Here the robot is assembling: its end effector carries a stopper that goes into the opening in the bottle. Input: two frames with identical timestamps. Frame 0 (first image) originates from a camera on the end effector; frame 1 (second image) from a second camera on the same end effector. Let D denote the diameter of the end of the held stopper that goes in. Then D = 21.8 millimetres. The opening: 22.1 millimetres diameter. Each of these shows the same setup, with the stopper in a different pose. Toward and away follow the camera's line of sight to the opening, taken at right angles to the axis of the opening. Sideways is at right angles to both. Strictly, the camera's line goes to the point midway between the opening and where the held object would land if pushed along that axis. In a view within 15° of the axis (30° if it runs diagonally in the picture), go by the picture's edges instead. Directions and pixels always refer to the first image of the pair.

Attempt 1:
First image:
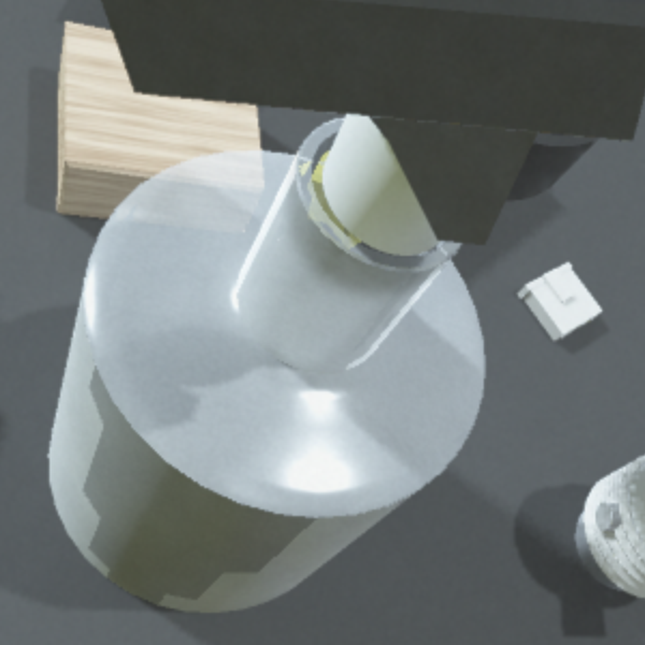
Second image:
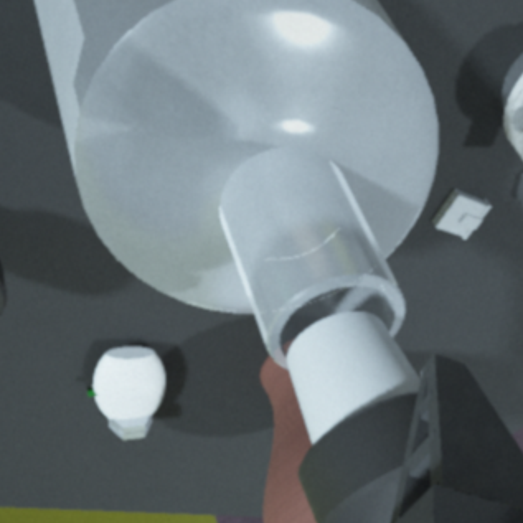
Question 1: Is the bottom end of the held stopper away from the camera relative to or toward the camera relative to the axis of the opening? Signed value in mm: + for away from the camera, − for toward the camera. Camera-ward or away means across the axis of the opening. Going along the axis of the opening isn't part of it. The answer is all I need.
-2.5
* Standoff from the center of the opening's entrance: 1.9 mm

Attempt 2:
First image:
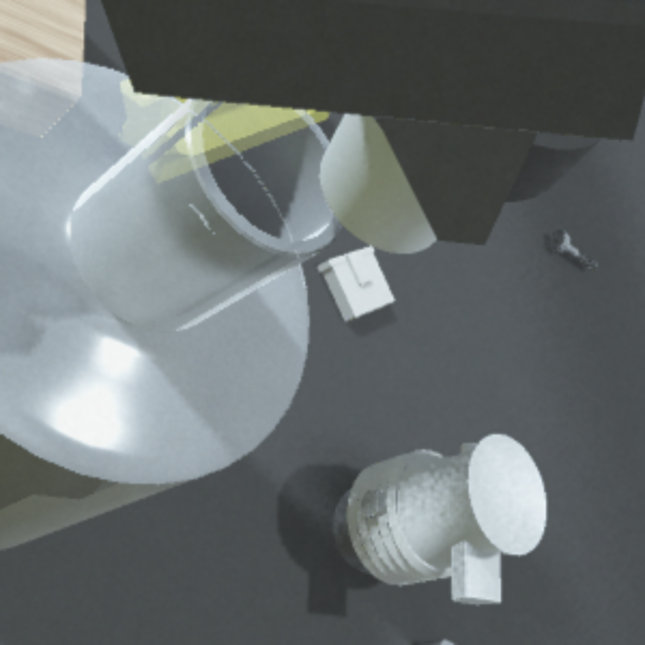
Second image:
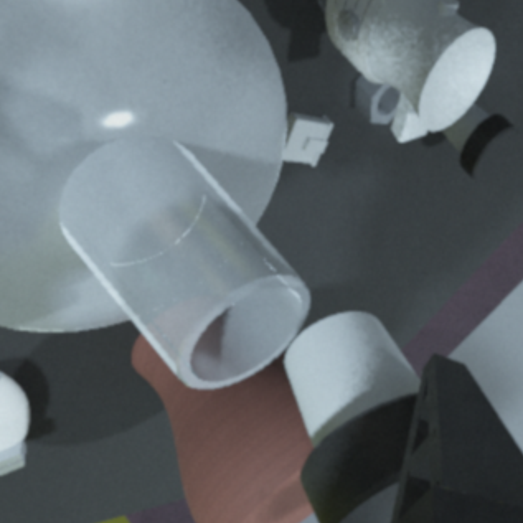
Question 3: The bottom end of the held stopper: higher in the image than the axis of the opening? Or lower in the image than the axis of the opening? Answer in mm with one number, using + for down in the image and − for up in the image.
+11.2
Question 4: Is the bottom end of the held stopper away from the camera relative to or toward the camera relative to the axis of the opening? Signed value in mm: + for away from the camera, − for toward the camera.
+6.5
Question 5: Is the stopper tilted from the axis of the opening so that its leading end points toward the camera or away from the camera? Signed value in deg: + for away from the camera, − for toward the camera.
+8
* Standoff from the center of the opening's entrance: 8.2 mm

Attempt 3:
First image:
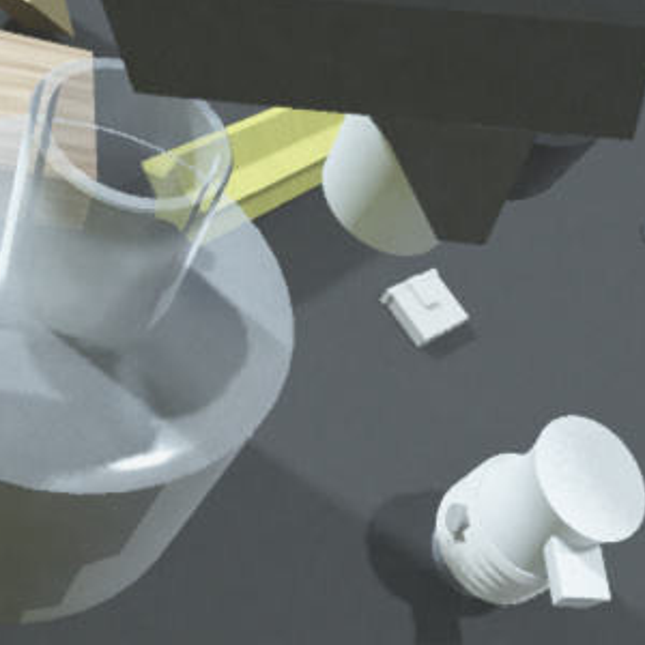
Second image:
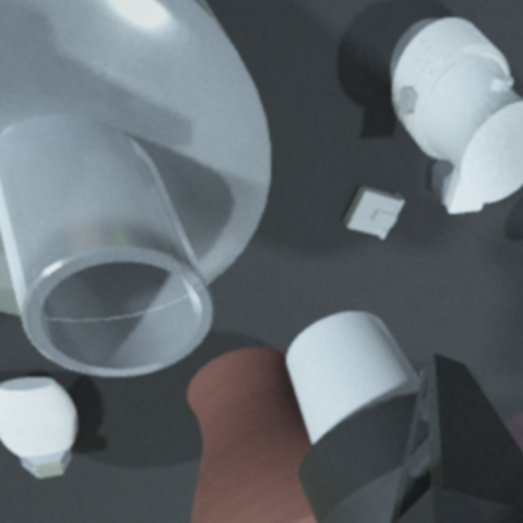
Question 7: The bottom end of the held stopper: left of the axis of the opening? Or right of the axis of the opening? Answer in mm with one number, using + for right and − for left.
+32.8
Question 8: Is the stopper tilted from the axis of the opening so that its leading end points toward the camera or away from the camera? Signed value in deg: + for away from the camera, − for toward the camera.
+4
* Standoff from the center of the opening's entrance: 8.3 mm

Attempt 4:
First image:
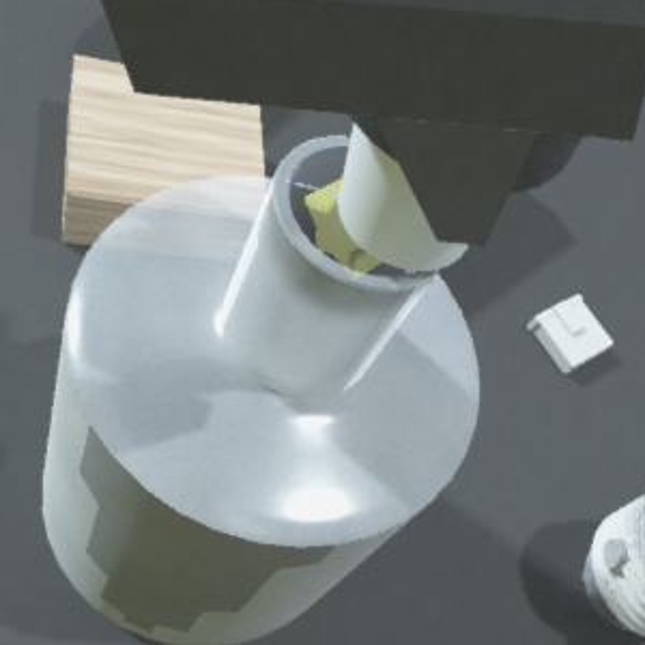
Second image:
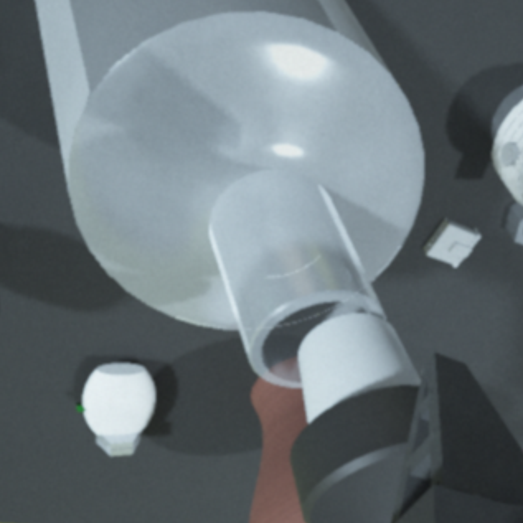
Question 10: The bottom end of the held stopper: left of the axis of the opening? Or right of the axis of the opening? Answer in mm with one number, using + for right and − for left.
+5.1
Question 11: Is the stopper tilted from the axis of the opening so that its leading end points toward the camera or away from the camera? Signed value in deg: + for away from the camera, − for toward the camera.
-1
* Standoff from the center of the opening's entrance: 1.5 mm

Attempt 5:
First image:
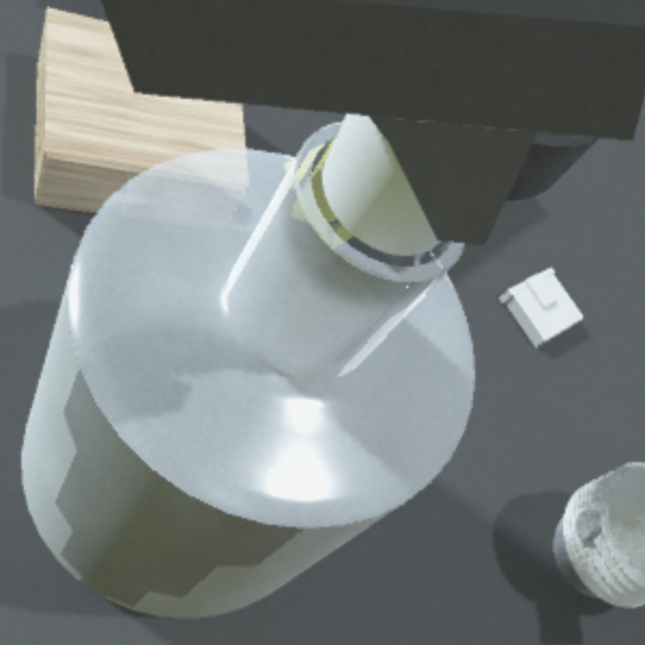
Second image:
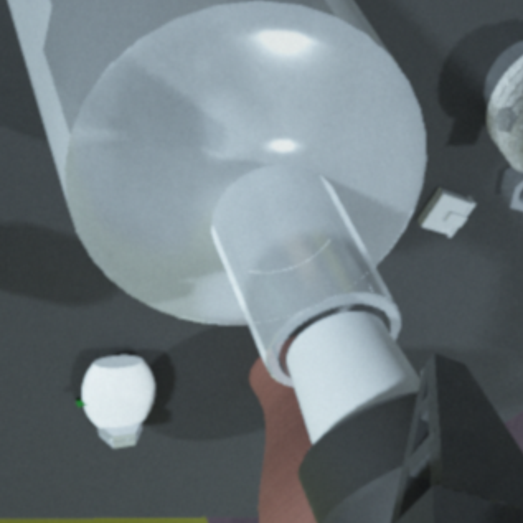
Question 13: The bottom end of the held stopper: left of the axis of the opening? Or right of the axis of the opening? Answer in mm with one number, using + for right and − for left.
0.0
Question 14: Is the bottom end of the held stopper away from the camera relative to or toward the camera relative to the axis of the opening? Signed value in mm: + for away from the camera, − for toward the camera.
0.0
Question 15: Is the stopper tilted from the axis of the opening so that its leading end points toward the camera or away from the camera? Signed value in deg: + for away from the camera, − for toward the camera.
0
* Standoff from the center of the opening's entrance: 0.4 mm

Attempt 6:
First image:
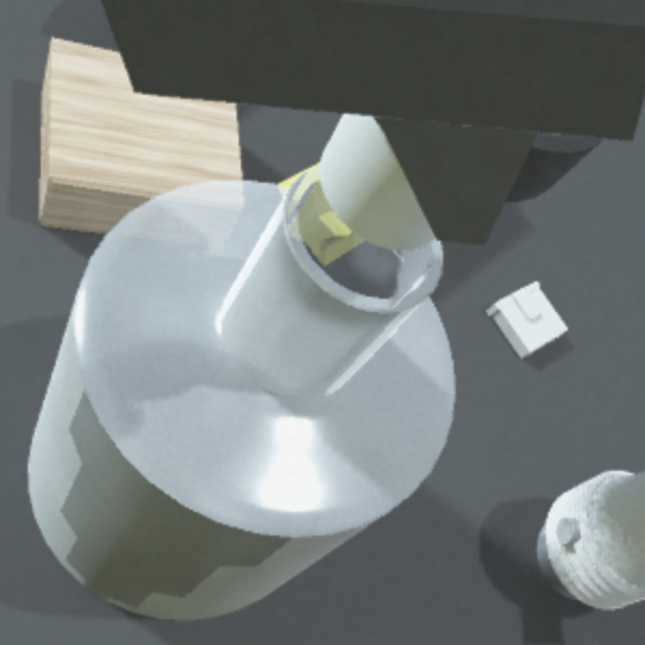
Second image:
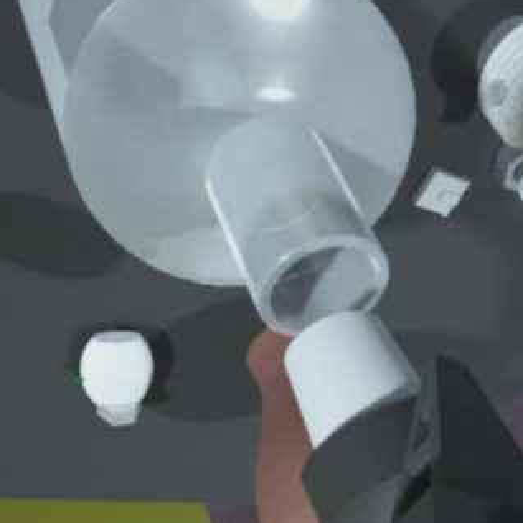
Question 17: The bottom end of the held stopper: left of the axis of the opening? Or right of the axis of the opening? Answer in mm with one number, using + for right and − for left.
-1.8
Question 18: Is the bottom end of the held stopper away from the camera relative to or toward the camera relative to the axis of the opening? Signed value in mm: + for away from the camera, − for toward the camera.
-2.3
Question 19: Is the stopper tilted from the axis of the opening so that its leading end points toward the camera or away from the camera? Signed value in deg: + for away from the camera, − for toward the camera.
+1
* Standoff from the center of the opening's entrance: 11.8 mm
